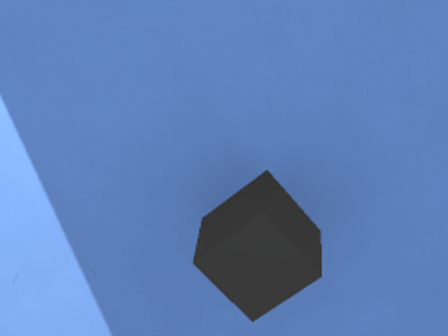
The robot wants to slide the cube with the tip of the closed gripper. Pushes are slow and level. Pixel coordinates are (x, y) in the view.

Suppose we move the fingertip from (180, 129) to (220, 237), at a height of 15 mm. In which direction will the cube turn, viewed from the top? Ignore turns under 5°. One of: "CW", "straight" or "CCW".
CCW
